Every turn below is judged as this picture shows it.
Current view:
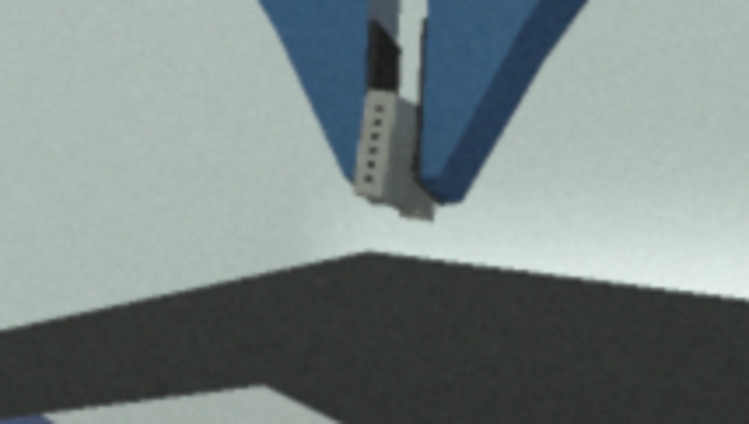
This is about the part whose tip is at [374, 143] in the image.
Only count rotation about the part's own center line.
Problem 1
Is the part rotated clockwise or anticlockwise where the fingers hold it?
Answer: Clockwise
